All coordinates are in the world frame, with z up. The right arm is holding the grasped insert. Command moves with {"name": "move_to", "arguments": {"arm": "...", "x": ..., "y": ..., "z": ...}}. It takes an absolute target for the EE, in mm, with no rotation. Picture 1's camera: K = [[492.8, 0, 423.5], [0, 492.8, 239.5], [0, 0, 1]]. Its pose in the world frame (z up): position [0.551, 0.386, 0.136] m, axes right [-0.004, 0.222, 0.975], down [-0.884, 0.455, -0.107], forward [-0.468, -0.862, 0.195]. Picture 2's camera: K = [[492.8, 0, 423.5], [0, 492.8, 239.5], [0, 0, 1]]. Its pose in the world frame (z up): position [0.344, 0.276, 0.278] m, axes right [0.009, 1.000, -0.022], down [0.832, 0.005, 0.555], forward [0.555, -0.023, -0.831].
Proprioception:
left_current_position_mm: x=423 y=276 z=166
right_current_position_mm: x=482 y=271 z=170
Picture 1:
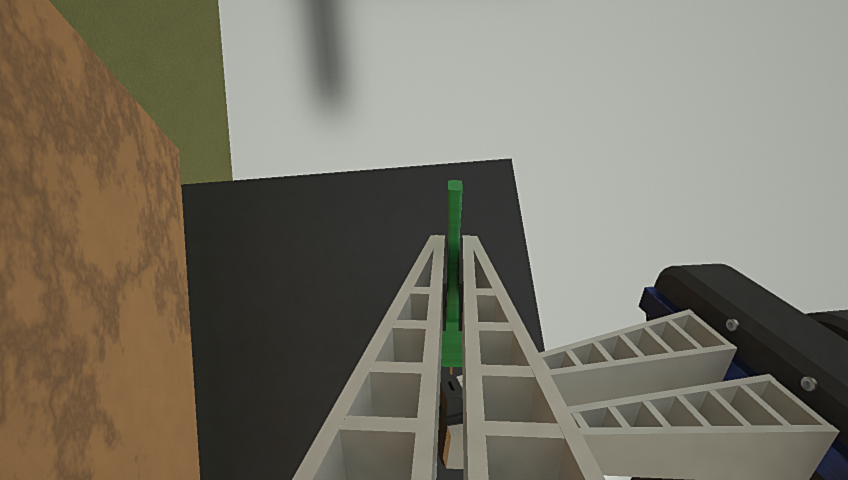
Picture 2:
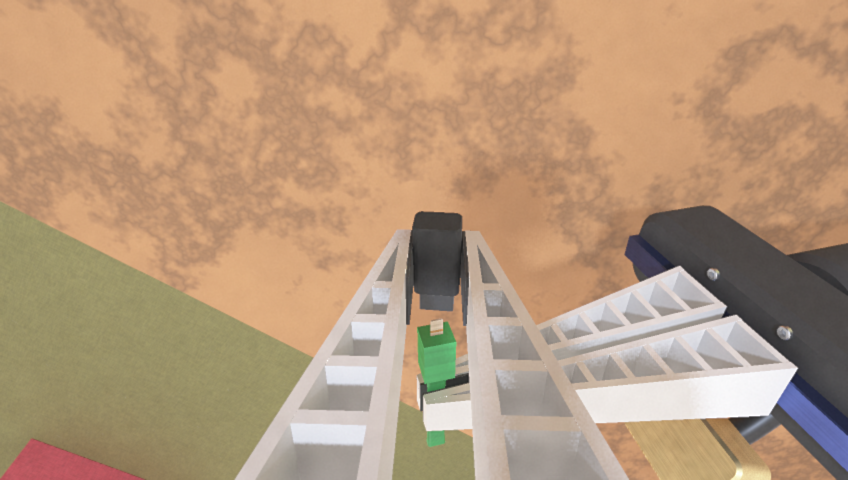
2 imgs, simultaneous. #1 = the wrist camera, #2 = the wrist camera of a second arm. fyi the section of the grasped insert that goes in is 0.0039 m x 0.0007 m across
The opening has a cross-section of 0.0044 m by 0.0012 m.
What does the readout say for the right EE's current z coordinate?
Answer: 170 mm
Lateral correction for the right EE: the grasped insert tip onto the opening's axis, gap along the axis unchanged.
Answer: {"name": "move_to", "arguments": {"arm": "right", "x": 482, "y": 271, "z": 170}}
